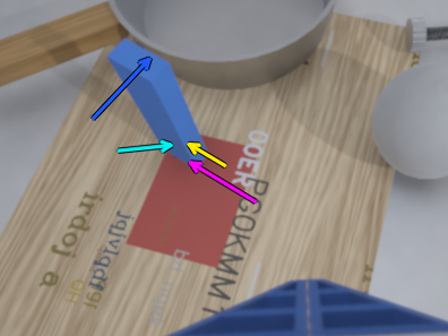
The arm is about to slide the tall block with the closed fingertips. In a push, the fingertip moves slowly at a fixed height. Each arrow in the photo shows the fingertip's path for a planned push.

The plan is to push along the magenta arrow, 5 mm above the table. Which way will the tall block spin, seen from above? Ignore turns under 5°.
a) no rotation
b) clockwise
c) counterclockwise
b
